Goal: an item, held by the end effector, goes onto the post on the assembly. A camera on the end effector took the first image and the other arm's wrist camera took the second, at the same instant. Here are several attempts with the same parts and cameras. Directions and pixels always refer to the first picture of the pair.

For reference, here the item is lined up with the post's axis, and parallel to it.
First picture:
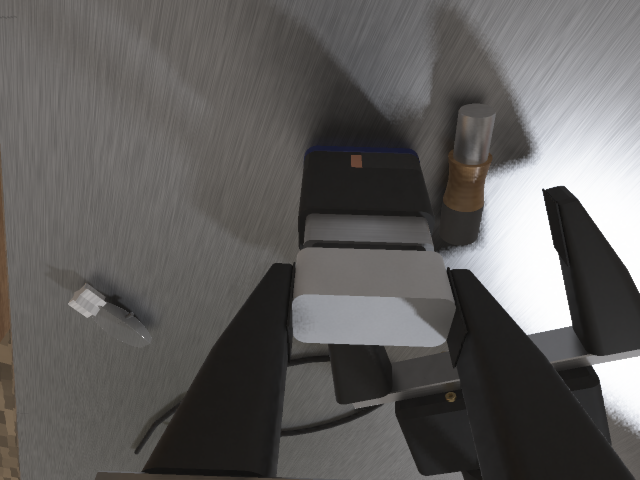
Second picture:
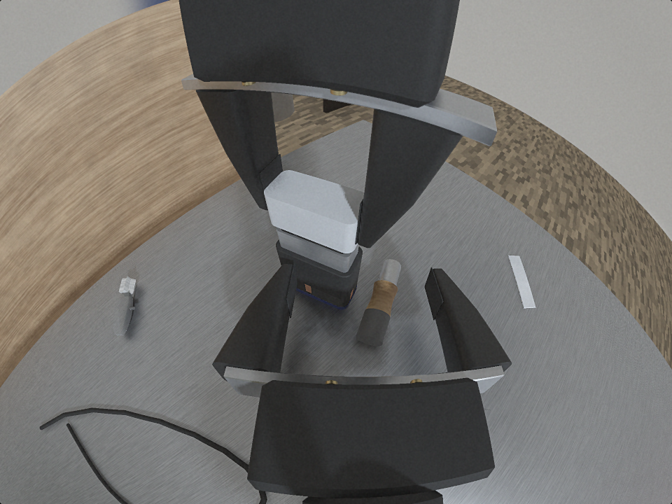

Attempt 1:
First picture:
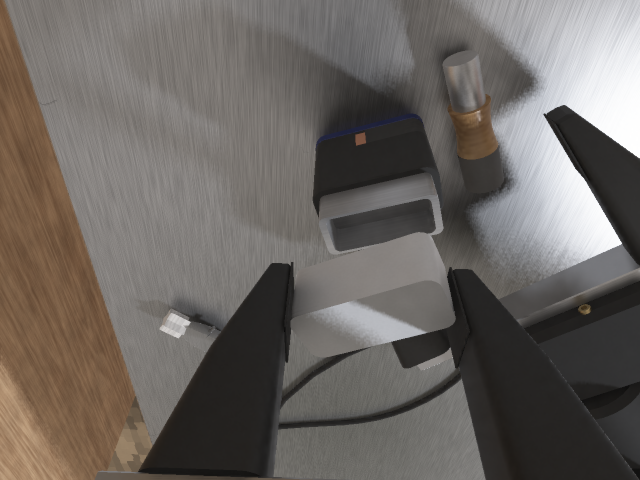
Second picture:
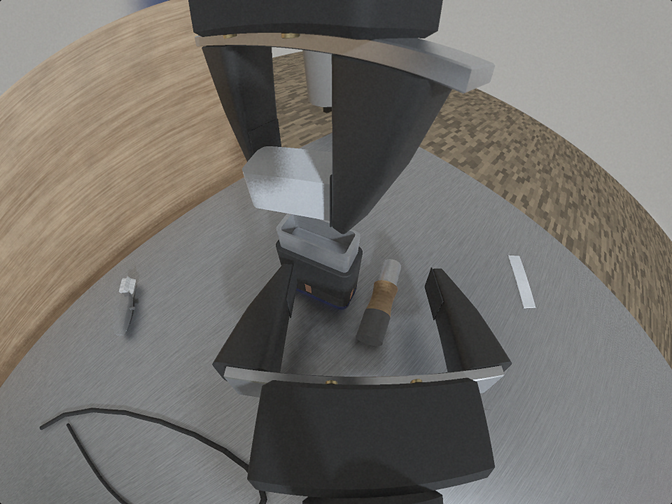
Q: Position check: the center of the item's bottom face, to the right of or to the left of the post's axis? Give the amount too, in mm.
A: 6.1 mm left

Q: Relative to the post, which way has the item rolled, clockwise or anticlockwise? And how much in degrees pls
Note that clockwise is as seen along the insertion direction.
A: 10 degrees anticlockwise

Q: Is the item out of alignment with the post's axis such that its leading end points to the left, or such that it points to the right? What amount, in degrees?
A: 2 degrees right

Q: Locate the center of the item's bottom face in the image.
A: [369, 273]

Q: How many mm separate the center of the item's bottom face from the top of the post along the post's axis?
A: 23.7 mm

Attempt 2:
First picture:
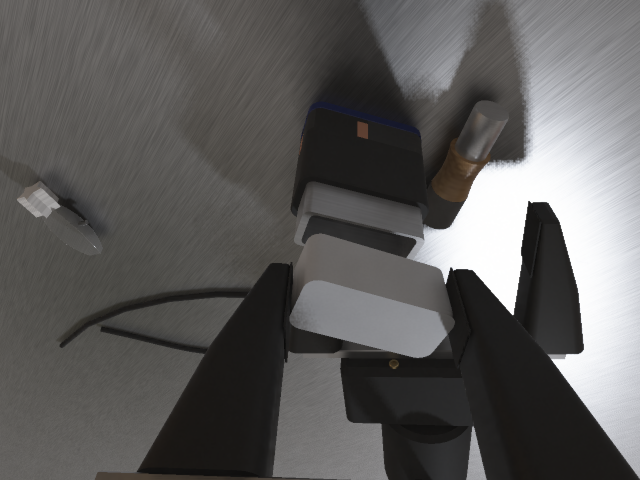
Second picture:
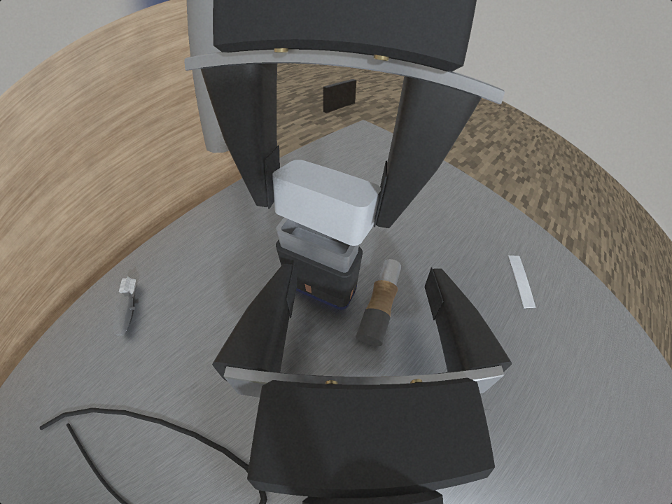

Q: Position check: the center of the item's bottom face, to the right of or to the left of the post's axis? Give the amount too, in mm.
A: 3.6 mm right

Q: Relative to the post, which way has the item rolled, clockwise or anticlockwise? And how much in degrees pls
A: 4 degrees clockwise

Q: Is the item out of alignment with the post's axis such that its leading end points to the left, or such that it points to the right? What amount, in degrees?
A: 3 degrees left

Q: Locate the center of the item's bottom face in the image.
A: [368, 273]

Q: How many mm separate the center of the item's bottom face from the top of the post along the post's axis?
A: 13.8 mm

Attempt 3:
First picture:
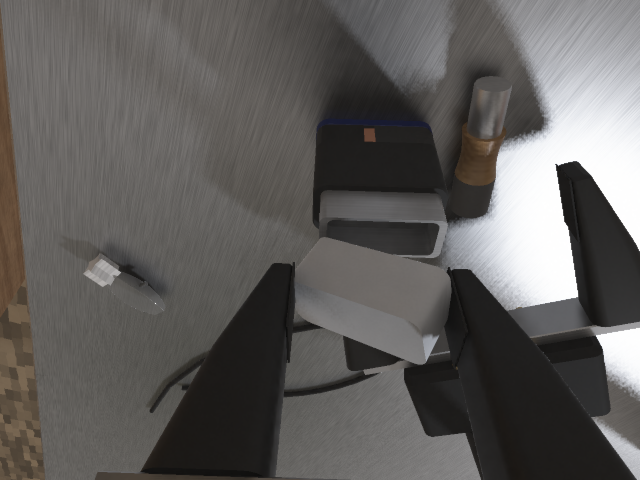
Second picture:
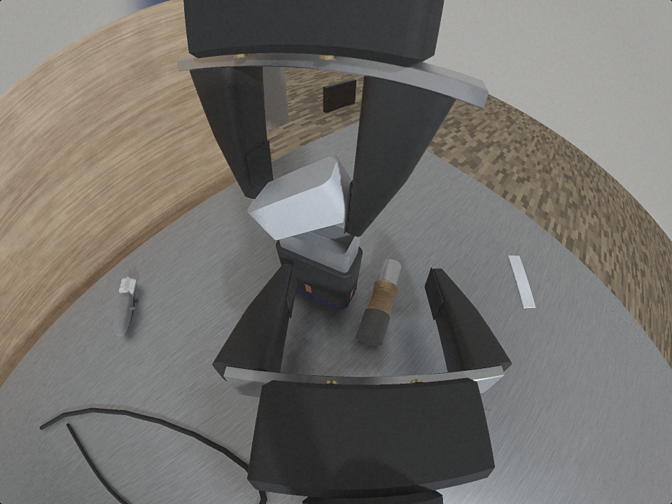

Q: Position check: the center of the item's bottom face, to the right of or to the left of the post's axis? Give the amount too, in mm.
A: 0.6 mm left

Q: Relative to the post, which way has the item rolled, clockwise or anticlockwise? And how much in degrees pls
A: 15 degrees anticlockwise

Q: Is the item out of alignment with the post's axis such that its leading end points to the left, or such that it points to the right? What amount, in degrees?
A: 31 degrees right

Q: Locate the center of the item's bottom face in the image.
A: [382, 273]

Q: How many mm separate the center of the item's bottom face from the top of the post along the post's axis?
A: 15.3 mm

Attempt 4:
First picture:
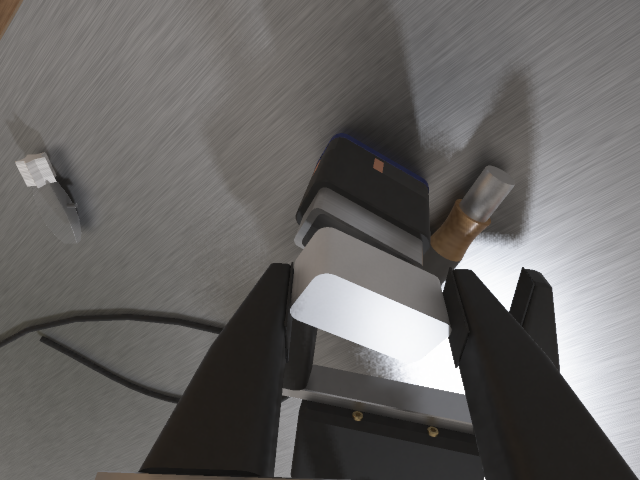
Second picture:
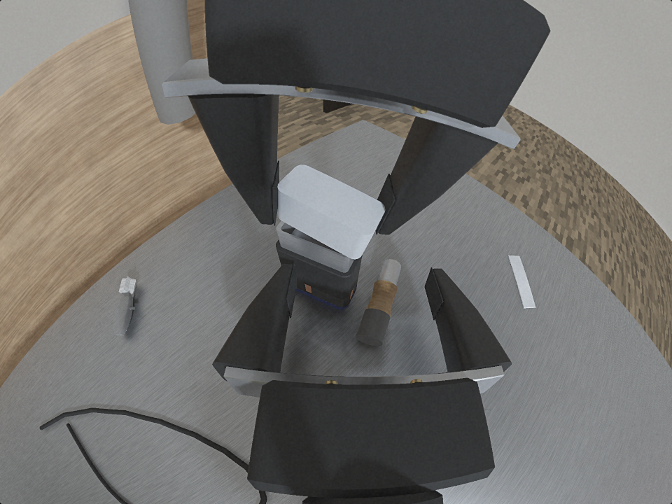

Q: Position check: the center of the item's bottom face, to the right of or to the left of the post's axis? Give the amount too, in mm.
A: 4.7 mm right

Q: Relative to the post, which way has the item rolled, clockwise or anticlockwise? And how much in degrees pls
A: 2 degrees clockwise

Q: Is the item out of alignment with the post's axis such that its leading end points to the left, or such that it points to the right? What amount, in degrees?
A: 9 degrees left

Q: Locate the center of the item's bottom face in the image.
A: [368, 273]

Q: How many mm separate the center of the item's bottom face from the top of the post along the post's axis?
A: 8.2 mm
